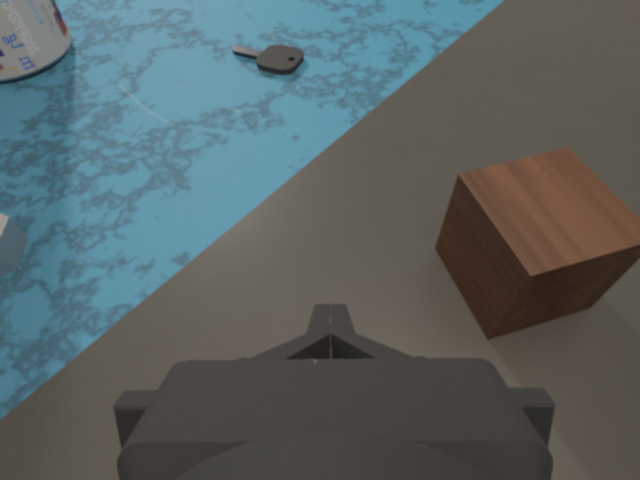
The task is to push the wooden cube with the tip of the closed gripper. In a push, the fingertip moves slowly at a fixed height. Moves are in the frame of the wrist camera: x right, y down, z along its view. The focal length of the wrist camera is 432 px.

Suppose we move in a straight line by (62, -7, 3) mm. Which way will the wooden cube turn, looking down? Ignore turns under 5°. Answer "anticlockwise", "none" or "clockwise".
anticlockwise

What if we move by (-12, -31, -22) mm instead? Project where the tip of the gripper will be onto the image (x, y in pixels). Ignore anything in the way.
(289, 218)
